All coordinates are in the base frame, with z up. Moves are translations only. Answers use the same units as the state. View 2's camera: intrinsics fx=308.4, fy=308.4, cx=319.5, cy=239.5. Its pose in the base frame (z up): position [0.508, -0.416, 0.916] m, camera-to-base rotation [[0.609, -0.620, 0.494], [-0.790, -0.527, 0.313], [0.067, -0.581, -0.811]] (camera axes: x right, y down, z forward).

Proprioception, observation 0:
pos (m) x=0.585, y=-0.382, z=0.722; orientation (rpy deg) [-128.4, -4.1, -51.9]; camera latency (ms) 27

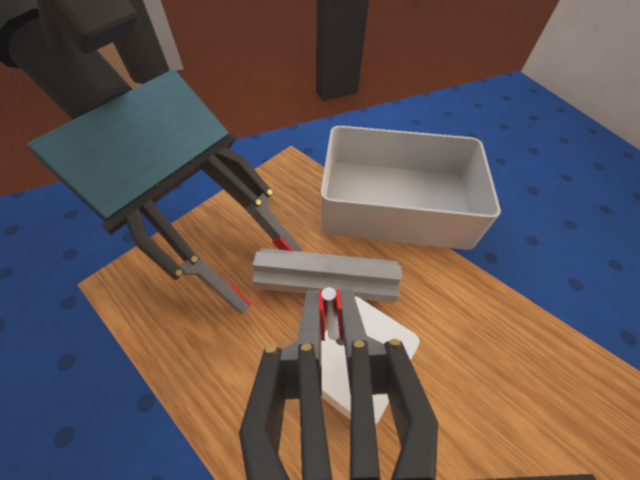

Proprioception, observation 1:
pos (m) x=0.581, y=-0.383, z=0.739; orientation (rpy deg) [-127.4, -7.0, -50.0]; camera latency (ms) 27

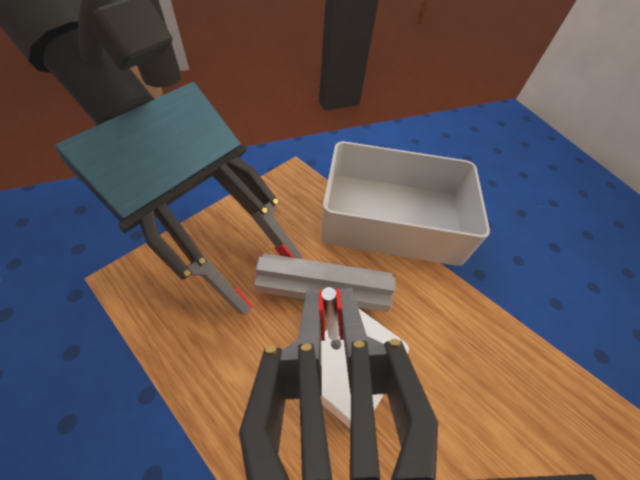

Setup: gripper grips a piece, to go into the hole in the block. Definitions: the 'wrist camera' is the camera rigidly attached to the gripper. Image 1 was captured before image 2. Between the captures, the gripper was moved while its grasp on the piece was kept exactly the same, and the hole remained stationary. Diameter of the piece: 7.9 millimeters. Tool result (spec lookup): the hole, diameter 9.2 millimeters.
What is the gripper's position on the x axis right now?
0.581 m
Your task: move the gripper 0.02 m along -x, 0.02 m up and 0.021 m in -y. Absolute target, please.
x=0.561, y=-0.404, z=0.759
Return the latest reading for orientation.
[-127.4, -7.0, -50.0]
